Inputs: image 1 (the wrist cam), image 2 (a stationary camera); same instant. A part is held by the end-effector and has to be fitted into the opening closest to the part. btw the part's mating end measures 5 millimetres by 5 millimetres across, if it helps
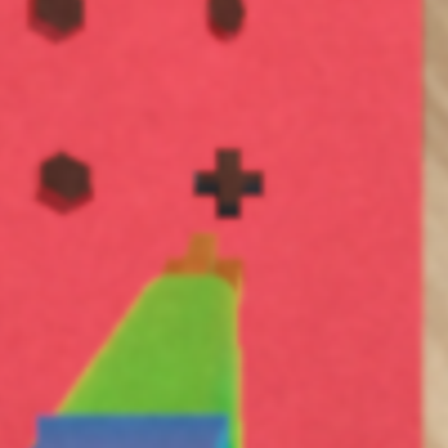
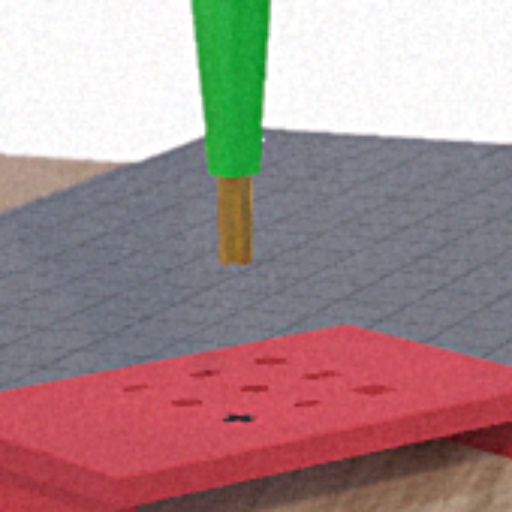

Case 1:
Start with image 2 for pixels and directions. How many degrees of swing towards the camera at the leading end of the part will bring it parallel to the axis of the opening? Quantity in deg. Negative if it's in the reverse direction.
0
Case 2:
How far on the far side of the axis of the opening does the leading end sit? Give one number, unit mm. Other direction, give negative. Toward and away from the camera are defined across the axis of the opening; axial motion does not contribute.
0.0
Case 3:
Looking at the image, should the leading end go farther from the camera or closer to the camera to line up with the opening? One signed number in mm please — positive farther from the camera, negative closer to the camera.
0.0
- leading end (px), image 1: [205, 269]
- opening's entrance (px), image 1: [228, 183]
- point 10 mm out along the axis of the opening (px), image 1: [218, 219]
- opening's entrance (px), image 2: [238, 418]
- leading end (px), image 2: [235, 261]
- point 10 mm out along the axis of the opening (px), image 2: [237, 349]
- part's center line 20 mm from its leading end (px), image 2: [233, 118]
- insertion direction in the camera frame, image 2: [0.01, 0.94, 0.33]
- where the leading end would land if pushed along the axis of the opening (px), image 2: [238, 418]
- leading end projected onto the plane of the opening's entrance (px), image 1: [228, 183]
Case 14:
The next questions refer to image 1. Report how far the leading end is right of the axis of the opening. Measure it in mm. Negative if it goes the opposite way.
0.0
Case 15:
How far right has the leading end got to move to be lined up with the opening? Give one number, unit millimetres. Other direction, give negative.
0.0
